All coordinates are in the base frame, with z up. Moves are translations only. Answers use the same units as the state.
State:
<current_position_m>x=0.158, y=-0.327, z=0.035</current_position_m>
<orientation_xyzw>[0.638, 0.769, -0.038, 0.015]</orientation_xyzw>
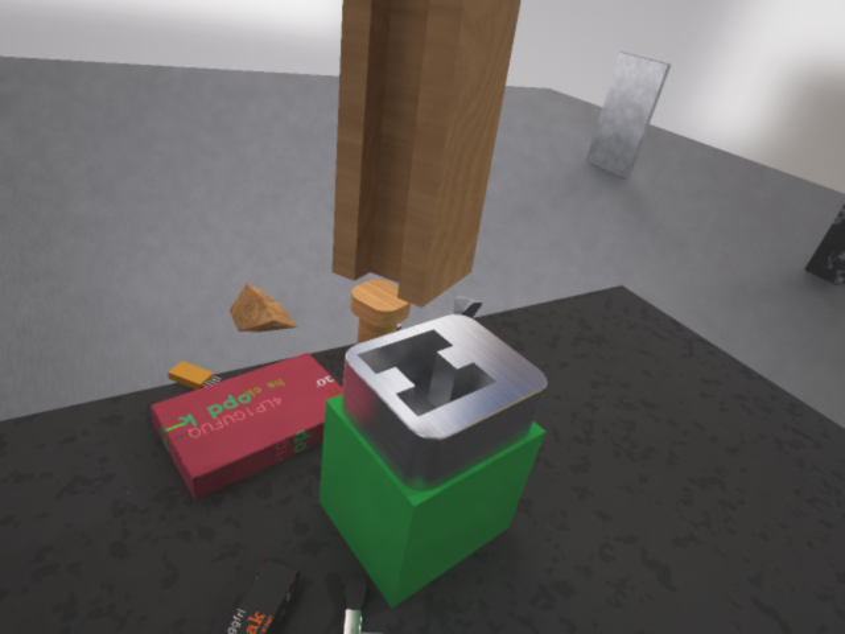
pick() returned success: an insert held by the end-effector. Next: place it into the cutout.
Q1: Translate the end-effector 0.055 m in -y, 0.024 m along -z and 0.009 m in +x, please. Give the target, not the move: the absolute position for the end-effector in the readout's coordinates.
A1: x=0.167, y=-0.382, z=0.011

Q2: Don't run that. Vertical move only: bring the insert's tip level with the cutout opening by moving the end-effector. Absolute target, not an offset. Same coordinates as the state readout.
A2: x=0.158, y=-0.327, z=-0.012
